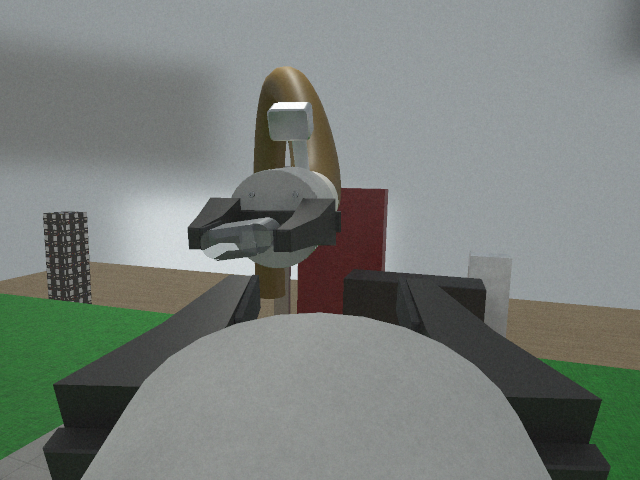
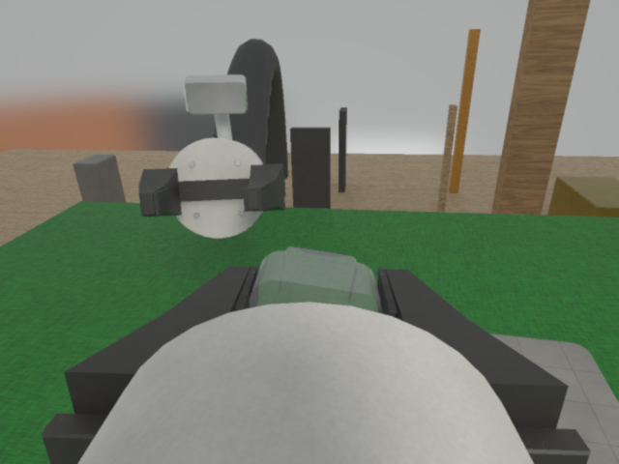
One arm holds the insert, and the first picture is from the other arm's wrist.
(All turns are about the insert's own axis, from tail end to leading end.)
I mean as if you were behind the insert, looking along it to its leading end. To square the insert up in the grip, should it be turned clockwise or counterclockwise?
counterclockwise
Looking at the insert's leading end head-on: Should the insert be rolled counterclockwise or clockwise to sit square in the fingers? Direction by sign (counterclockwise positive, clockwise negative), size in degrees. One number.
-8.8
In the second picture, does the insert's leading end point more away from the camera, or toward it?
away
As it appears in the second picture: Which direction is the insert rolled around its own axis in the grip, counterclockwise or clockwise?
clockwise
